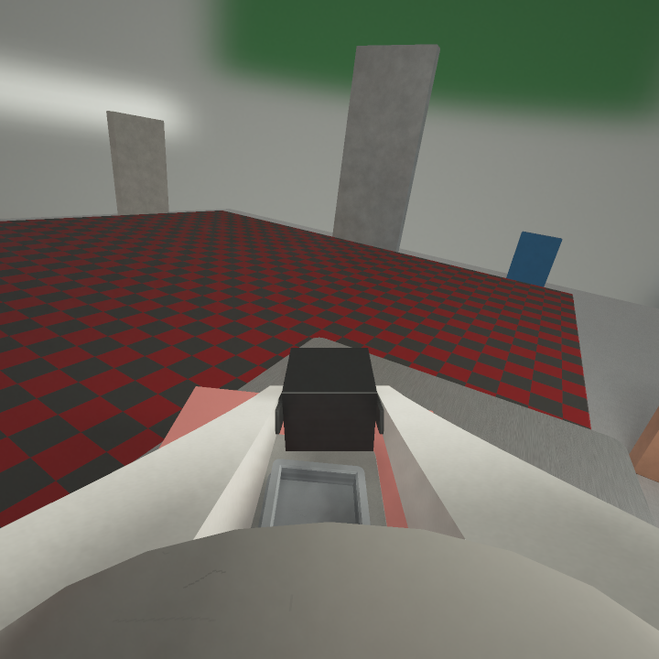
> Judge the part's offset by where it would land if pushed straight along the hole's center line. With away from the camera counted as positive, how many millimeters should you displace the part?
2 mm
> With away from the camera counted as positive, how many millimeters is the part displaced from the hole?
-2 mm
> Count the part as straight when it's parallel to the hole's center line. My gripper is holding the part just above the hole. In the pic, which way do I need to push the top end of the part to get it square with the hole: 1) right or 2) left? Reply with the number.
1
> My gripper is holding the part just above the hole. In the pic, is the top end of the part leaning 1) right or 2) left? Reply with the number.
2
